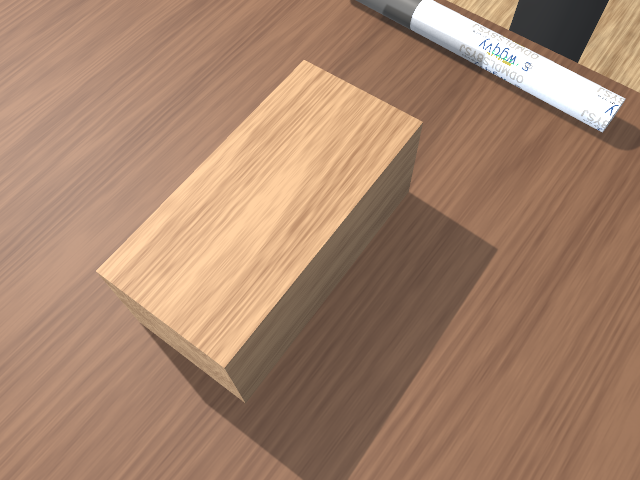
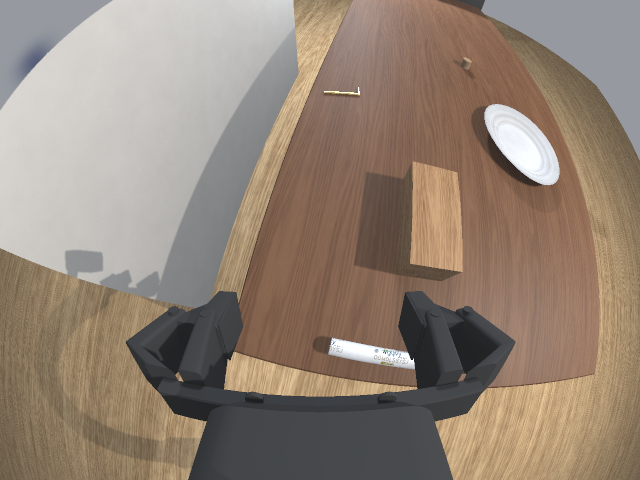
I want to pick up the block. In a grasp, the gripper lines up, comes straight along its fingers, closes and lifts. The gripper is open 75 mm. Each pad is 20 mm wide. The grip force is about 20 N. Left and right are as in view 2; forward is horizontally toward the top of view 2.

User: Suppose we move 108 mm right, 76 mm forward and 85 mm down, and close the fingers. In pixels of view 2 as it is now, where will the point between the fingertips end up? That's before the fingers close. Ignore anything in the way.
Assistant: (437, 228)

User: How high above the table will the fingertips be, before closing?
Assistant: 40 mm

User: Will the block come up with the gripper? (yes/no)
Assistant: yes

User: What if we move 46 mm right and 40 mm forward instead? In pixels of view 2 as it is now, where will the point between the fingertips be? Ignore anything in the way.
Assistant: (410, 229)

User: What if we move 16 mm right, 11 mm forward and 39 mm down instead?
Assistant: (347, 296)

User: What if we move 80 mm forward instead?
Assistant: (320, 163)

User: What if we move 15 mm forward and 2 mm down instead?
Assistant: (320, 280)
